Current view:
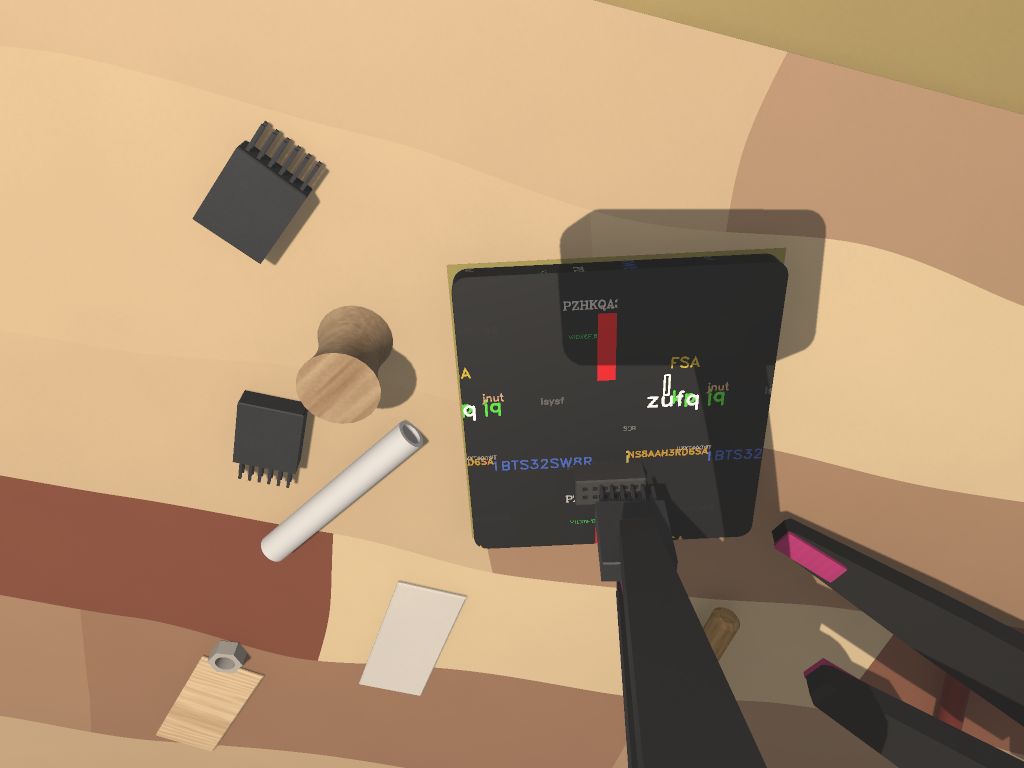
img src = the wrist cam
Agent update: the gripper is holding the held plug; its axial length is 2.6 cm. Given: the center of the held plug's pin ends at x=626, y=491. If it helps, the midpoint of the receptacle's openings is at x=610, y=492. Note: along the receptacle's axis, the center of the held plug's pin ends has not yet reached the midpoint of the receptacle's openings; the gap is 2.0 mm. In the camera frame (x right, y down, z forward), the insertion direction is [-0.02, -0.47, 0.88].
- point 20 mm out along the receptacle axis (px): x=622, y=546
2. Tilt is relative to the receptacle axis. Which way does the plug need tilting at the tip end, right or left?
Left
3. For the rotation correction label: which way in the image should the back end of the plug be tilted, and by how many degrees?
Right, 4°
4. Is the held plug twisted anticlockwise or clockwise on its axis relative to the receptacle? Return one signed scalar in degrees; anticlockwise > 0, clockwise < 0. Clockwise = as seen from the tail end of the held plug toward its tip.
-1
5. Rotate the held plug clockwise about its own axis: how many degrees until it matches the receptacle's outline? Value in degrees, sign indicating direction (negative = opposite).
-1
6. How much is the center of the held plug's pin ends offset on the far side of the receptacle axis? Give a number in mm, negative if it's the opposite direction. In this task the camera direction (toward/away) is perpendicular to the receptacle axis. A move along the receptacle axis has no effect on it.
-1
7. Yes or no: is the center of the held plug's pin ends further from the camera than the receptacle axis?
no
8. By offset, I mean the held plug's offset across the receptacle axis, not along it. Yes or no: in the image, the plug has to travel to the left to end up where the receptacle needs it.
Yes
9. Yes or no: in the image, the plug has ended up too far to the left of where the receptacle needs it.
No
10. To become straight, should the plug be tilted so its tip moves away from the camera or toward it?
It should be tilted so its tip moves away from the camera.
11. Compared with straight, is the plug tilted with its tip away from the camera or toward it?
It's tilted with its tip toward the camera.
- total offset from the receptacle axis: 4 mm
